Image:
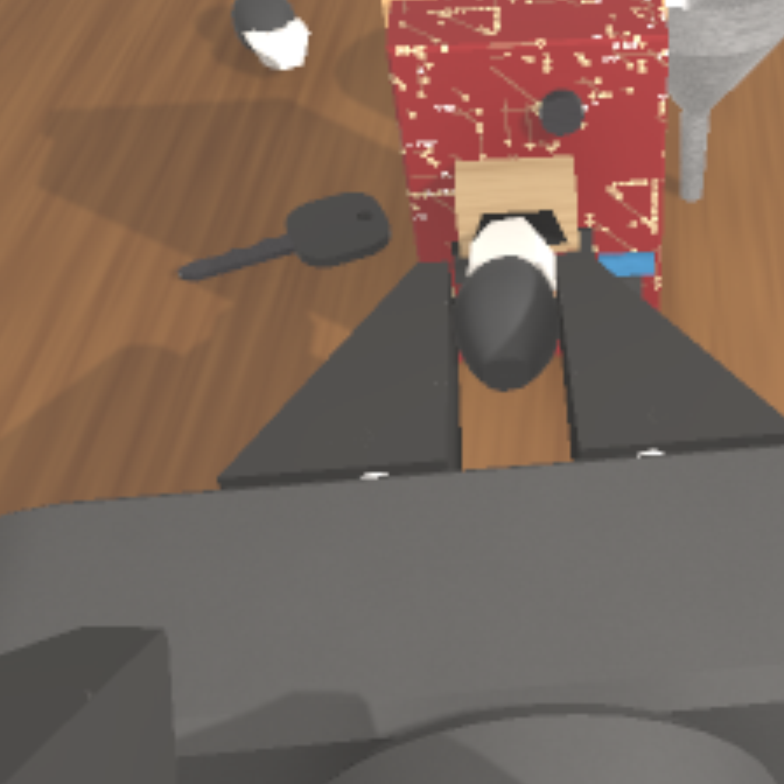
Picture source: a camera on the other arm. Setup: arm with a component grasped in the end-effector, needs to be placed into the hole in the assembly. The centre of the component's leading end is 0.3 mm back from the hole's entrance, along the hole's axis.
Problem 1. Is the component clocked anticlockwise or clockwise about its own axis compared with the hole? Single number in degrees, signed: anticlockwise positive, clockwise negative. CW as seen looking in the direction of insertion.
10

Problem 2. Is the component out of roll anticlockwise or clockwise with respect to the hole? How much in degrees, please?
anticlockwise, 10 deg

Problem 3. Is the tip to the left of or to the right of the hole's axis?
left

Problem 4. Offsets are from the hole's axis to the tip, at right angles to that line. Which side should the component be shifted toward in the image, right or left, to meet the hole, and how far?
Right, 1.7 mm

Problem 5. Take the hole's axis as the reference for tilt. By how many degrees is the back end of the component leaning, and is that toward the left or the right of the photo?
2°, toward the left.

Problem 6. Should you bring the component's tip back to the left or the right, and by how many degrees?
The left, 2°

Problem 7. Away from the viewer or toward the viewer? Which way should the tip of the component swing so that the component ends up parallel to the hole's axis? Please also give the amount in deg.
0 deg

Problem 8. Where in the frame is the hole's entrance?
(518, 229)

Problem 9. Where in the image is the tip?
(508, 226)

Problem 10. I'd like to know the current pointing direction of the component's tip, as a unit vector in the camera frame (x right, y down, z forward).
[-0.04, -0.71, 0.70]

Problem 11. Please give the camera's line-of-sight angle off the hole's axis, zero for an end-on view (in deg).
38 deg

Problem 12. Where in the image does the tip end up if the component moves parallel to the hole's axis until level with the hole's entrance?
(508, 225)

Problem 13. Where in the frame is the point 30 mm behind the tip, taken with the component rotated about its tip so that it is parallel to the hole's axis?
(512, 342)
